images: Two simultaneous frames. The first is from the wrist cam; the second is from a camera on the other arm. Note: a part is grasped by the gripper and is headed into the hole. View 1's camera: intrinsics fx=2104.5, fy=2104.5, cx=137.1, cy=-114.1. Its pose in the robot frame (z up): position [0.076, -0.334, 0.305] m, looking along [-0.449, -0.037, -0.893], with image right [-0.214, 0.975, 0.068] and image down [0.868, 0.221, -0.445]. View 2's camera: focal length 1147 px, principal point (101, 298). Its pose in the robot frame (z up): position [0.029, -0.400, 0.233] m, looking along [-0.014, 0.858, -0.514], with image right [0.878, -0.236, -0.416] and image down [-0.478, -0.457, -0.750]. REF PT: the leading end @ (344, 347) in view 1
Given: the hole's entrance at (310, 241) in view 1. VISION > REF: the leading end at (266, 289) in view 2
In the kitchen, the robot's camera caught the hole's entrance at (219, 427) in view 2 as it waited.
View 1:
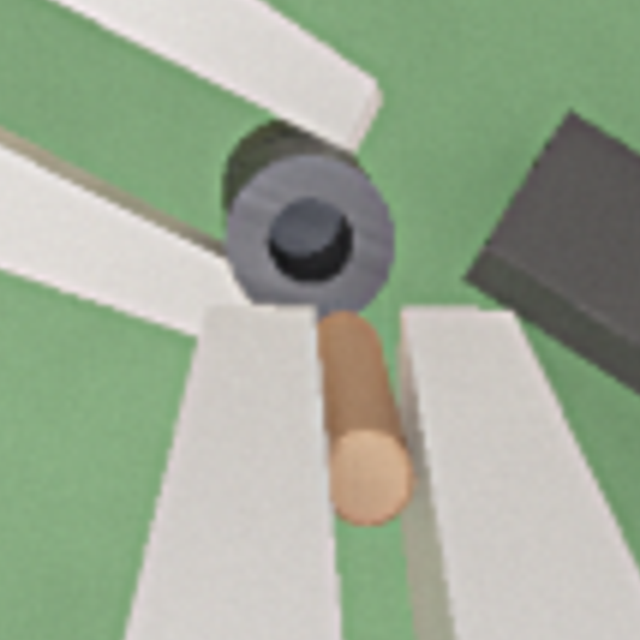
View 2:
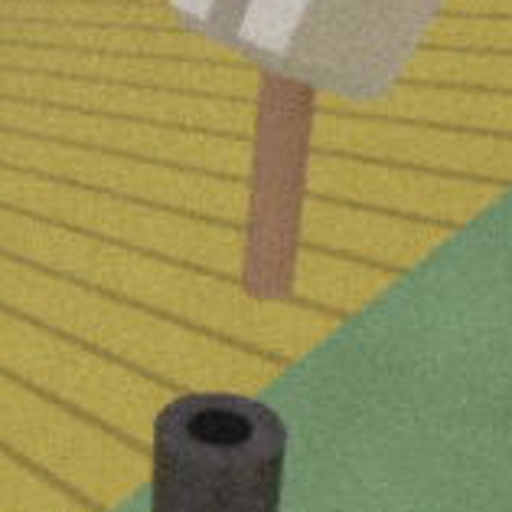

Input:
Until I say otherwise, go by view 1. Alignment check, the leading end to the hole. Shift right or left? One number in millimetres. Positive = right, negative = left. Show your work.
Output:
Leading end at (344, 347), hole at (310, 241)
Gap along the axis ≈ 11.6 mm
Pushed straight in, it lands at (333, 313)
Its miss has a component of 22.7 px right
Scale that way ≈ 14.95 px/mm
Offset = 22.7 / 14.95 = 1.5 mm
Final answer: -1.5
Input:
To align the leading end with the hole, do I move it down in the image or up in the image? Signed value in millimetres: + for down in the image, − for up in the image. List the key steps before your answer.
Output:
Leading end at (344, 347), hole at (310, 241)
Gap along the axis ≈ 11.6 mm
Pushed straight in, it lands at (333, 313)
Its miss has a component of 71.9 px down in the image
Scale that way ≈ 14.98 px/mm
Offset = 71.9 / 14.98 = 4.8 mm
Final answer: -4.8
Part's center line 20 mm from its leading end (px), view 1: (356, 420)
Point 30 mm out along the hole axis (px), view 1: (338, 323)
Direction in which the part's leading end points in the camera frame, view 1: [0.07, 0.03, 1.00]
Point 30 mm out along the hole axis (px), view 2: (241, 90)
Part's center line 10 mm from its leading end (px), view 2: (277, 180)
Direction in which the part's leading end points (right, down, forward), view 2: [-0.02, 0.87, 0.50]
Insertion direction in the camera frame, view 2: [-0.01, 0.88, 0.47]
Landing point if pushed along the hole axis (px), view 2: (256, 405)
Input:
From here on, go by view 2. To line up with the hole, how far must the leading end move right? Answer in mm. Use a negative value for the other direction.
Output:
-3.1
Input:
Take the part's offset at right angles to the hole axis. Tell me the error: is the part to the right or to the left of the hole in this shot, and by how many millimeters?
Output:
To the right, 3.1 millimeters
